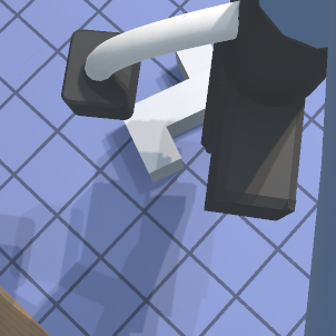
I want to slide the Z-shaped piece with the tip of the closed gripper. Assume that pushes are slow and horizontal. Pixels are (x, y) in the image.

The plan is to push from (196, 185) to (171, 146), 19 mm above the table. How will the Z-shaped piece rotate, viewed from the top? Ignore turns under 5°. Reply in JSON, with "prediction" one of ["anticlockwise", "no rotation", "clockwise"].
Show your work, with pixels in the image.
In the image, it goes mostly up.
The center of mass is at (179, 109).
The push's line passes left of the center of mass.
Pushing up, left of the center of mass, turns it clockwise.
Answer: {"prediction": "clockwise"}
